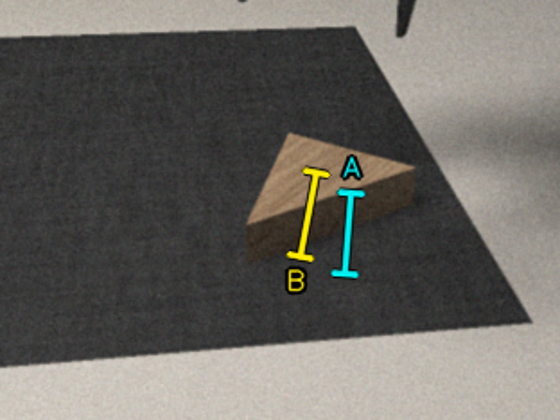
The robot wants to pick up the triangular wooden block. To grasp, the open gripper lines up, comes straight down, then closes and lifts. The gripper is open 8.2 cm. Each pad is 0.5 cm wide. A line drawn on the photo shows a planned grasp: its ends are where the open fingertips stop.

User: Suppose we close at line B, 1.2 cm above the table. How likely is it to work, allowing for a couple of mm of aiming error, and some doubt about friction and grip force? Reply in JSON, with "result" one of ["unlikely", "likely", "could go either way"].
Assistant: {"result": "unlikely"}
